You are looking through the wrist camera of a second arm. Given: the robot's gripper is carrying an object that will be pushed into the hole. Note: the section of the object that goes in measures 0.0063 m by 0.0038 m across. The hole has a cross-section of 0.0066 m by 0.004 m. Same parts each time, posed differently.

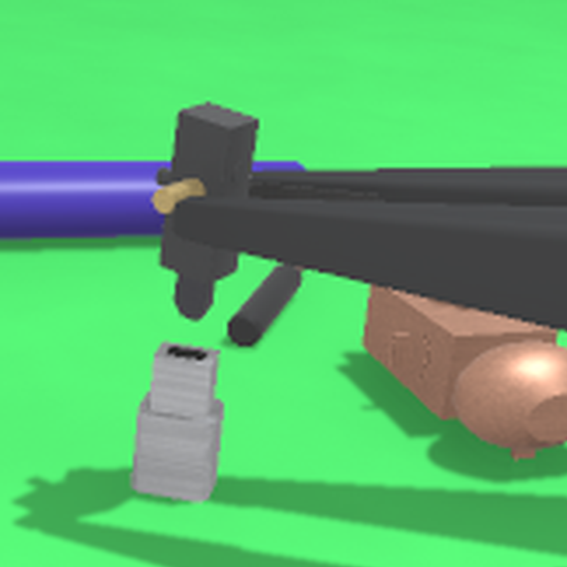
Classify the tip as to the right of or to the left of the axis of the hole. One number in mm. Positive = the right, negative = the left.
0.0

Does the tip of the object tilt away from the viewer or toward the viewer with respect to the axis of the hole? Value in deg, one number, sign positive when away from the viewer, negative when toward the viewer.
4

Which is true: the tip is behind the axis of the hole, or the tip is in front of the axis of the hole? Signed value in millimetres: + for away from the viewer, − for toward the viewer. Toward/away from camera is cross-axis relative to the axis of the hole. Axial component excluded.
0.0

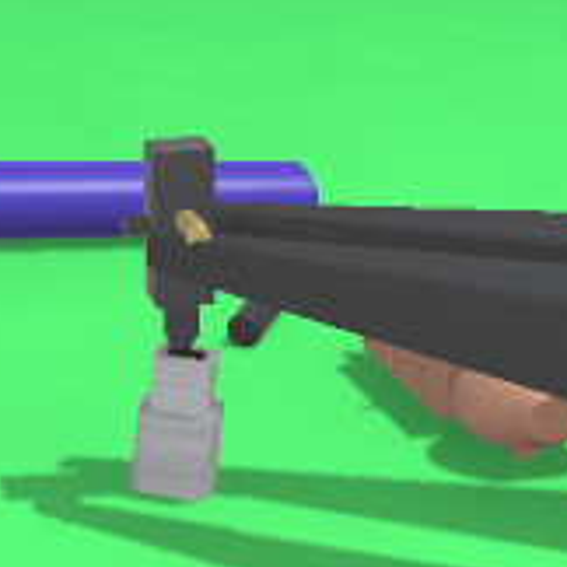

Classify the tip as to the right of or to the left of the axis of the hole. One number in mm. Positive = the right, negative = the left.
-1.2

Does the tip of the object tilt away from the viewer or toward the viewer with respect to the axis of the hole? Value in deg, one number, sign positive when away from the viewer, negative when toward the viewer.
1

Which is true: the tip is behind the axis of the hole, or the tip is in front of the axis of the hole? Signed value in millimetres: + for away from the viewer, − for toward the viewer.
2.2

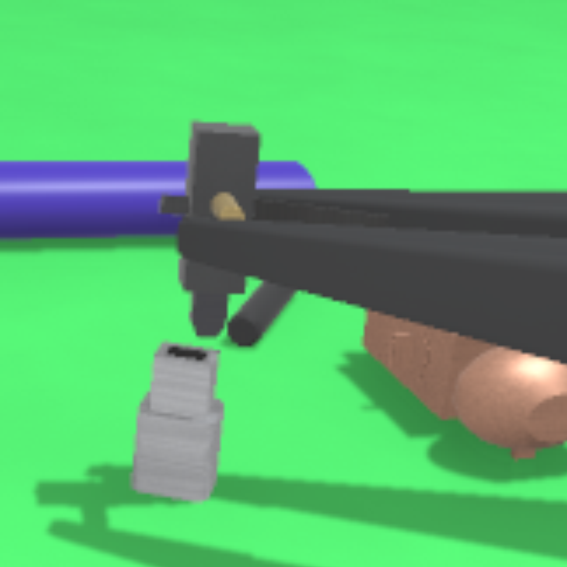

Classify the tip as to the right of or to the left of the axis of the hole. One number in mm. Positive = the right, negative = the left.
3.2

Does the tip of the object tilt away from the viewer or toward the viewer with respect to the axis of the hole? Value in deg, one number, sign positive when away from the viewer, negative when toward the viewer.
-3

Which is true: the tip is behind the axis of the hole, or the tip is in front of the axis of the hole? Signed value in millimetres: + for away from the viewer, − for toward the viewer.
-0.9

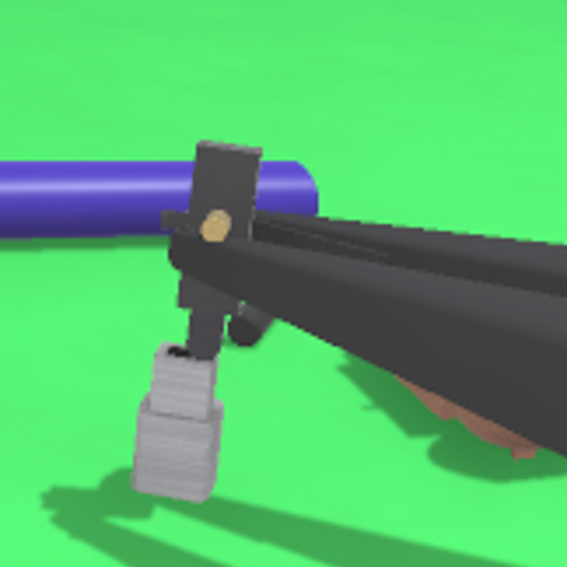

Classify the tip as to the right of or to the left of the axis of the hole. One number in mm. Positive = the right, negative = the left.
2.8

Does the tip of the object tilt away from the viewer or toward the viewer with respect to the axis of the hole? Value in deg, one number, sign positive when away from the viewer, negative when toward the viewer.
-7

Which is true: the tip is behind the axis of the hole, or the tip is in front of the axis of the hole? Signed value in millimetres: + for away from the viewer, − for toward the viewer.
-6.5

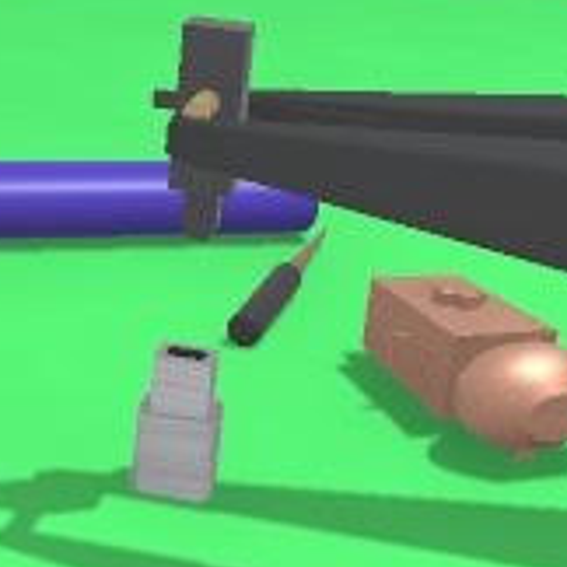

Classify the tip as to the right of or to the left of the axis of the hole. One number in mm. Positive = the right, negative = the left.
0.0

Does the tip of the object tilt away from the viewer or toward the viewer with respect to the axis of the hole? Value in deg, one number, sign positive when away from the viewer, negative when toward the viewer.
0

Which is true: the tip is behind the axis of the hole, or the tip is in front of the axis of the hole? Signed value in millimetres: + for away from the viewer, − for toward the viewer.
0.0

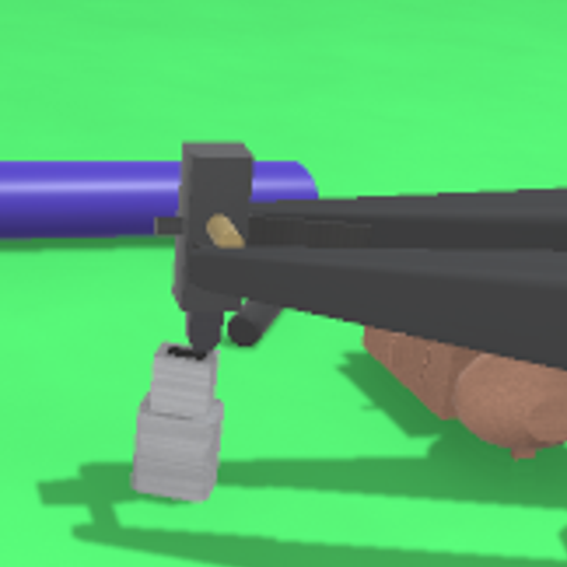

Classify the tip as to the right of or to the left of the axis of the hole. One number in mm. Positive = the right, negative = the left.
2.7

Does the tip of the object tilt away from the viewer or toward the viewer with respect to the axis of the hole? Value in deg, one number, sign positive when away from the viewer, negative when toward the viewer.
2

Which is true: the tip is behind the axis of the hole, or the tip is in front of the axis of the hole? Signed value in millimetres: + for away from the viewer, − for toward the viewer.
1.9

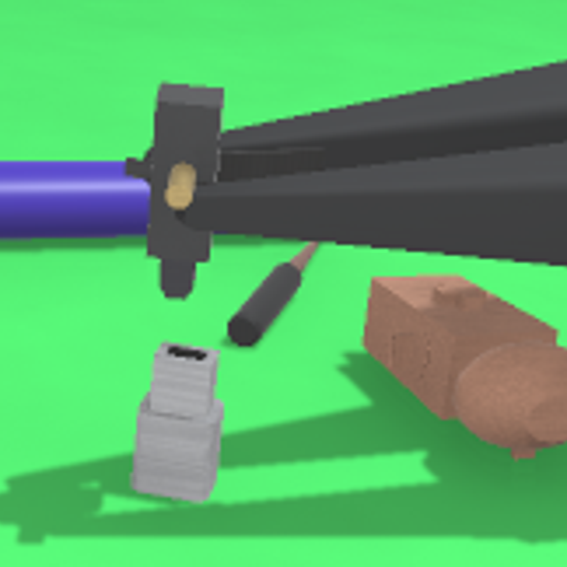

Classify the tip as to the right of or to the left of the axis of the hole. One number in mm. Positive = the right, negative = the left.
-3.0

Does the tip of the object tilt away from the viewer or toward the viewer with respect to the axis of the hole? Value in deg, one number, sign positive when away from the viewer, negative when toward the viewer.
8

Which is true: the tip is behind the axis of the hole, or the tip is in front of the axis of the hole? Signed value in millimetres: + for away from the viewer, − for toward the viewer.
-1.4

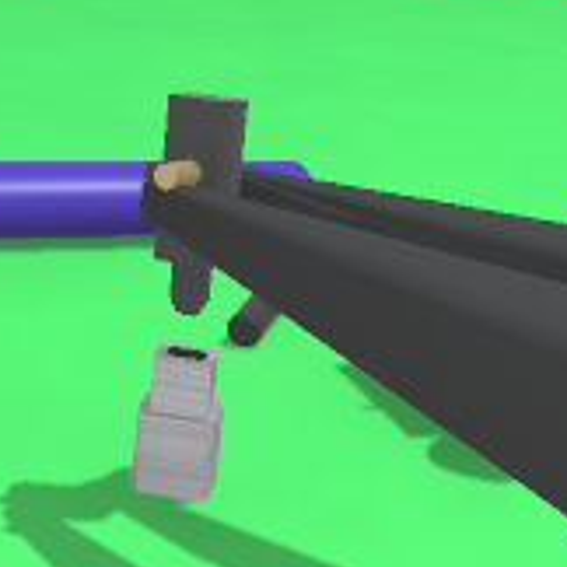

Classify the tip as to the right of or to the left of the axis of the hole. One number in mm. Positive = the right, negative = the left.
-0.6

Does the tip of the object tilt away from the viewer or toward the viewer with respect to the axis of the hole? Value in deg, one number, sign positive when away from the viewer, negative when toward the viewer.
-7

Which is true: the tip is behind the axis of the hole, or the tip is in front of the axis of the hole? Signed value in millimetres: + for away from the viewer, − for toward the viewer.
-6.2
